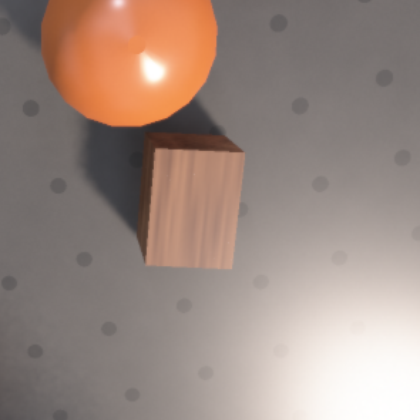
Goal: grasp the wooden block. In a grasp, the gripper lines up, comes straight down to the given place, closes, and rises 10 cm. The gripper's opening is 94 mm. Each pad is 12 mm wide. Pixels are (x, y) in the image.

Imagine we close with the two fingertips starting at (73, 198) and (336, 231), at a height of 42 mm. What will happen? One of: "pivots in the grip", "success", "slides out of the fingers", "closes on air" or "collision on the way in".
closes on air
